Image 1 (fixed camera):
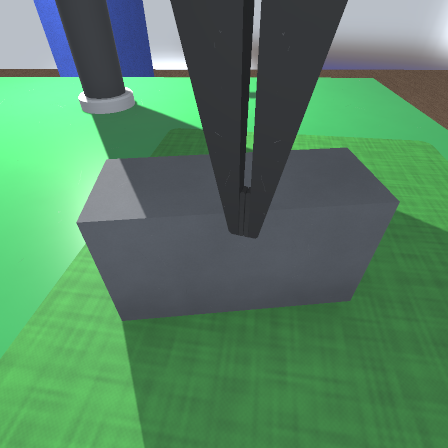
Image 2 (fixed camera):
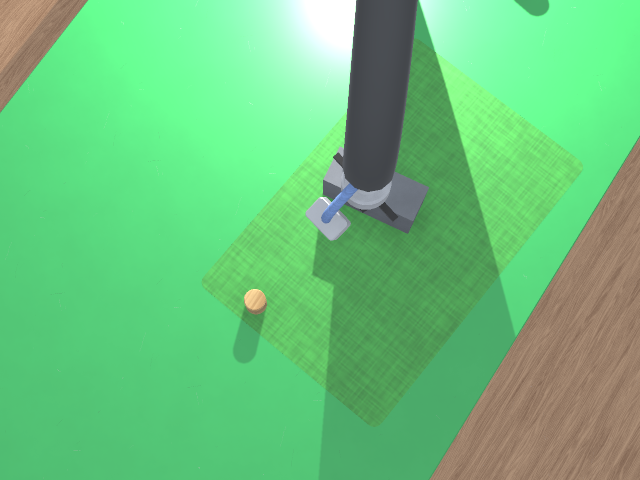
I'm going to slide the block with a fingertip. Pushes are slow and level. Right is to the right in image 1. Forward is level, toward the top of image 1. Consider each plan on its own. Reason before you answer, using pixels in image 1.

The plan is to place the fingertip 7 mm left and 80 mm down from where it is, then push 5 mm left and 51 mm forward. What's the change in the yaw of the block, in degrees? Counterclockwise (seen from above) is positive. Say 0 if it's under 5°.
Center of mass: (234, 233)
Path: (227, 333) to (219, 266)
Looking along the push, its line passes 10 mm left of the center of mass.
Pushing on the left turns it clockwise.
Answer: -23

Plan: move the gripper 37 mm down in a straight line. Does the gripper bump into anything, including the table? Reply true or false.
Path of the gripper's tip: (244, 233) to (241, 288)
Height above the table: 84 mm to 47 mm
Nothing is in the way.
Answer: false

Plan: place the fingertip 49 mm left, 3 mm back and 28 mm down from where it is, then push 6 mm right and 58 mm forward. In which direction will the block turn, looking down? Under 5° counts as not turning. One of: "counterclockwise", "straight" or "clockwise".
Center of mass: (234, 233)
Path: (134, 283) to (168, 206)
Looking along the push, its line passes 42 mm left of the center of mass.
Pushing on the left turns it clockwise.
Answer: clockwise
